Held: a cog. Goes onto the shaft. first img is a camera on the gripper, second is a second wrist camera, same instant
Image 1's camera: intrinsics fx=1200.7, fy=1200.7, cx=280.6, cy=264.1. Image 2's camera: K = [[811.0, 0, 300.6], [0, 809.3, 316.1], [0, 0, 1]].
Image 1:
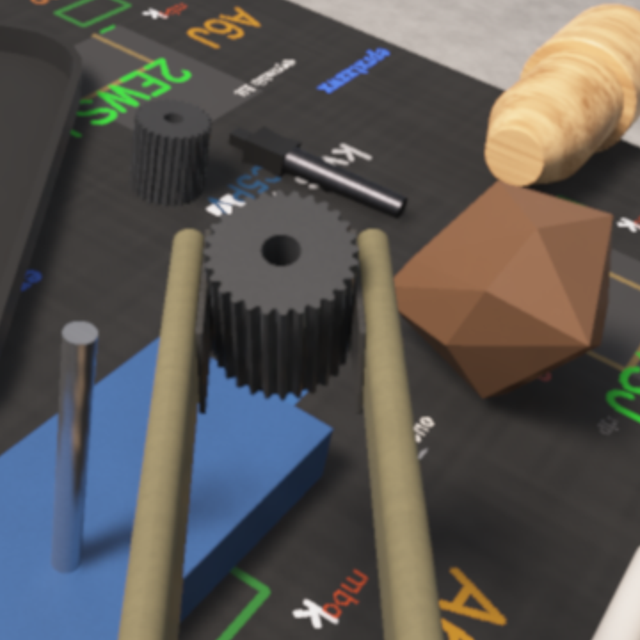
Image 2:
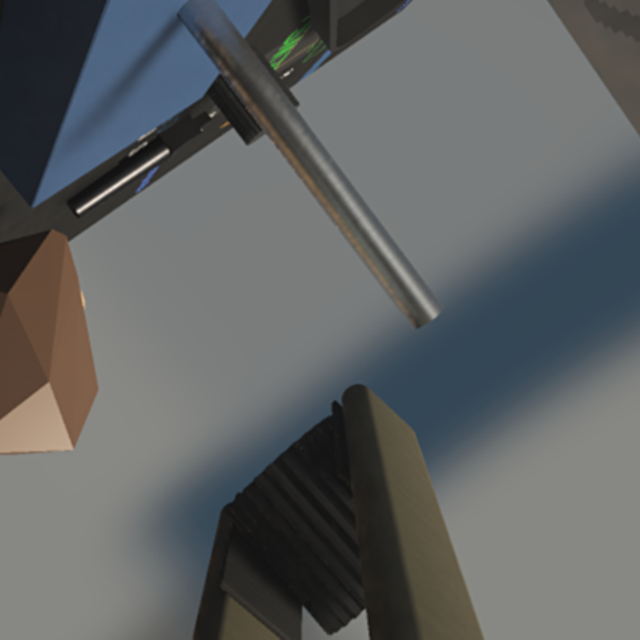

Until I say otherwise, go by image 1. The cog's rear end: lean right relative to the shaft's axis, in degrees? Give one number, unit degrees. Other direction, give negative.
-8
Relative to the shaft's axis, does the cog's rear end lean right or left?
Left
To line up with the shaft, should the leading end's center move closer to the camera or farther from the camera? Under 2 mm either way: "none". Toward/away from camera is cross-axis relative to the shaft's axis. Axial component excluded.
none
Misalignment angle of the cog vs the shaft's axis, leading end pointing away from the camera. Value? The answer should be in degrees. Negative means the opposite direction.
17
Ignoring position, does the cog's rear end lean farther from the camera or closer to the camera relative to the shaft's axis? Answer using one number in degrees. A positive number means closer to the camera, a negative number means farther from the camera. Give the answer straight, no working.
17
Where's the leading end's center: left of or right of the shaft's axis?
Right
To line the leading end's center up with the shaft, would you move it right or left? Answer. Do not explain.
Left
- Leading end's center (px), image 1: (281, 339)
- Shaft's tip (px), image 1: (80, 332)
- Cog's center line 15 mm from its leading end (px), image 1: (281, 277)
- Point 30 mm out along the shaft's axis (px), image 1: (91, 156)
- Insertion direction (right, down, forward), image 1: [-0.15, 0.79, 0.59]
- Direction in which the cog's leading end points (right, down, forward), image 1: [0.00, 0.59, 0.81]
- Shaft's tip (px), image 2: (428, 317)
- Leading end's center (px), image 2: (278, 463)
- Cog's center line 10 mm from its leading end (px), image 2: (327, 518)
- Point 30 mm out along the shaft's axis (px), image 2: (554, 486)
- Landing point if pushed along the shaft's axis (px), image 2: (259, 440)
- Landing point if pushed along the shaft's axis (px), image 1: (276, 361)
